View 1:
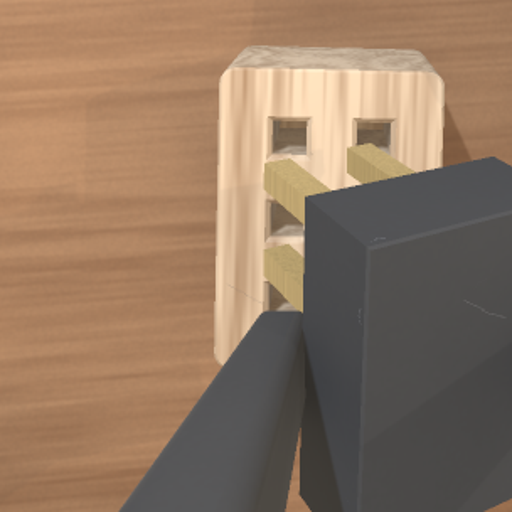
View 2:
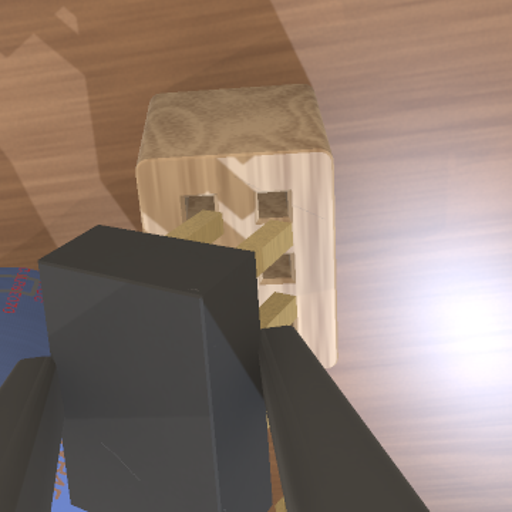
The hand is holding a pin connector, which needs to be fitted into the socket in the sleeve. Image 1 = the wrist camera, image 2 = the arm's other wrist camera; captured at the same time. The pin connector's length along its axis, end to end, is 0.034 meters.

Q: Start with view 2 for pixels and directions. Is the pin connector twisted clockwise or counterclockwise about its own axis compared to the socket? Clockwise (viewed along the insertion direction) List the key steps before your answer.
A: Across its leading end, its midline runs from (209, 288) to (296, 306)
Matched to the socket, that would run from (209, 286) to (297, 308)
So it's rolled about 3° counterclockwise
So: Counterclockwise
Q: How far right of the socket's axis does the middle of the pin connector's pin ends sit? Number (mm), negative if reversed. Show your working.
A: Leading end at (251, 297), socket at (241, 270)
Gap along the axis ≈ 9.1 mm
Pushed straight in, it lands at (249, 264)
Its miss has a component of 9.1 px right
Scale that way ≈ 5.91 px/mm
Offset = 9.1 / 5.91 = 1.5 mm
So: 1.5
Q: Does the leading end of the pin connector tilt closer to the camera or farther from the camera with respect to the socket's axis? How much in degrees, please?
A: 8° farther
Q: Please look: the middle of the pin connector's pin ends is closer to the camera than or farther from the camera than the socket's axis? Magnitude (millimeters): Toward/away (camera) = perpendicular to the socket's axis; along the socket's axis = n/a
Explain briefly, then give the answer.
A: View 2: leading end at (251, 297), socket at (241, 270)
View 1: leading end at (316, 249), socket at (329, 221)
Let g be the gap along the axis, d the offset away from view 2's camera, and s the offset to the right in view 2
s ≈ 1.5 mm
In view 2 it looks 4.2 mm out along the axis: 0.57 g + 0.82 d - 0.01 s = 4.2
In view 1 it looks 3.6 mm out along the axis: 0.28 g - 0.96 d - 0.02 s = 3.6
Solving: g = 9.0 mm, d = -1.1 mm
So: 1.1 mm closer
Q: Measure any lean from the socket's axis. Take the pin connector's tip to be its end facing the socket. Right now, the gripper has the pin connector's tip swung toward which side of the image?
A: Right
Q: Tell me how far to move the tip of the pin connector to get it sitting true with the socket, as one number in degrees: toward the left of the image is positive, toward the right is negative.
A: 29°
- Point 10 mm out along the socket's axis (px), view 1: (328, 243)
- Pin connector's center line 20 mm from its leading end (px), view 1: (395, 319)
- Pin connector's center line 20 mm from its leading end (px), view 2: (185, 358)
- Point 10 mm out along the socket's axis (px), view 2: (242, 306)
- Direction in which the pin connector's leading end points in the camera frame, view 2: [0.55, -0.24, 0.80]
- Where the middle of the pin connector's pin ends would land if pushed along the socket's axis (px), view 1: (318, 228)
